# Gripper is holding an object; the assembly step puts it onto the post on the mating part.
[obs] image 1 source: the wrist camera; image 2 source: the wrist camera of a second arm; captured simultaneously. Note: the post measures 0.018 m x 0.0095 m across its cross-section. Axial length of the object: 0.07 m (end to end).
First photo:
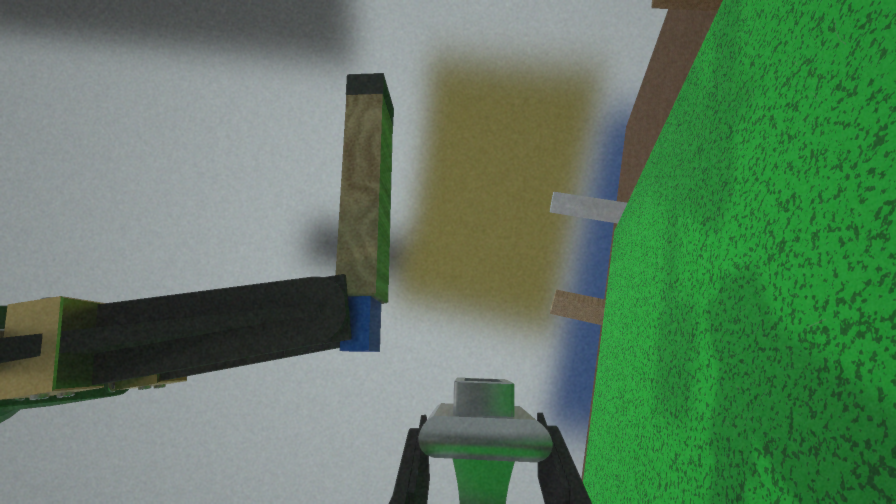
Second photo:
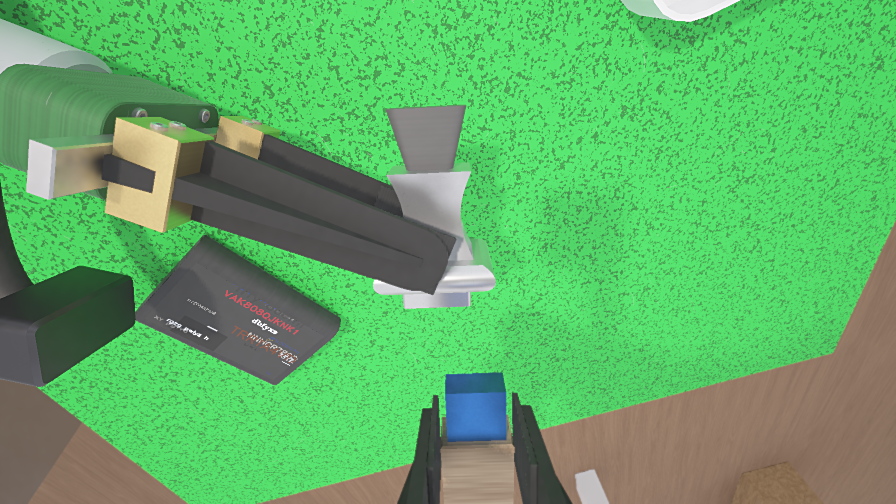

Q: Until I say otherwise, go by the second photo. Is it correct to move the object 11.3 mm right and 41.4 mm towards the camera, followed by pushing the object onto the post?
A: Not yet. Swing the object's tail end 3 deg away from the camera, pivoting on its leading end. Then make that move, and push it straight on.
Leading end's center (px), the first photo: [482, 379]
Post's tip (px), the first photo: [360, 351]
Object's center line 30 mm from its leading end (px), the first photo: [481, 488]
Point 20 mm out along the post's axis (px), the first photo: [358, 413]
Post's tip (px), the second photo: [474, 382]
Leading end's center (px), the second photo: [437, 297]
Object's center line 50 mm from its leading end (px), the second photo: [429, 169]
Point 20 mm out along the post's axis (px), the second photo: [473, 324]
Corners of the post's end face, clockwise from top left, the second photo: [445, 374], [502, 372], [506, 392], [444, 394]
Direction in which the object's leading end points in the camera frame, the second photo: [0.05, 0.93, 0.37]
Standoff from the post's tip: 9.2 mm
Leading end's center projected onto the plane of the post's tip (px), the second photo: [439, 318]
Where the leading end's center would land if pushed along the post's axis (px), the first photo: [481, 349]
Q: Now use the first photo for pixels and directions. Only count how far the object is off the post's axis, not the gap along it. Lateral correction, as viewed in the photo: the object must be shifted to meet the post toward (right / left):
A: Left
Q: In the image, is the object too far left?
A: No
